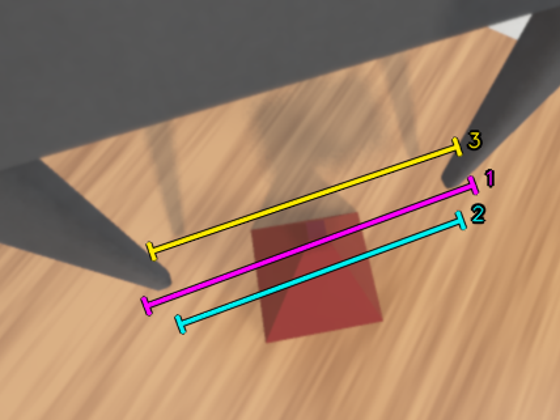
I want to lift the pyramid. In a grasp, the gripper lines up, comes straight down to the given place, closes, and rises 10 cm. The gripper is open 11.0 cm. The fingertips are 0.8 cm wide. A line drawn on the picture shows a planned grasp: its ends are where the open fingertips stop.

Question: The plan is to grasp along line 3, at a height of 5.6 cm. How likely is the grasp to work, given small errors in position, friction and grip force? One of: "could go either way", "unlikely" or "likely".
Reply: unlikely
